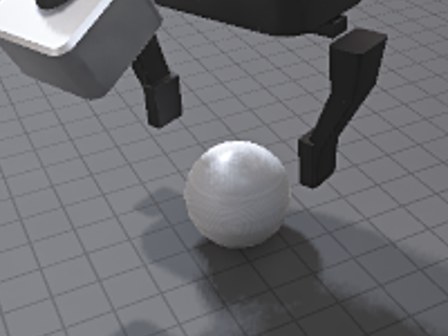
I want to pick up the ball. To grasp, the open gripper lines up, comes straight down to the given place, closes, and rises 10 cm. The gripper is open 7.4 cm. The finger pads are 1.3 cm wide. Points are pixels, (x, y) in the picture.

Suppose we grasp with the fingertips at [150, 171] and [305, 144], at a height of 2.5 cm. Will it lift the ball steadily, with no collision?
No.
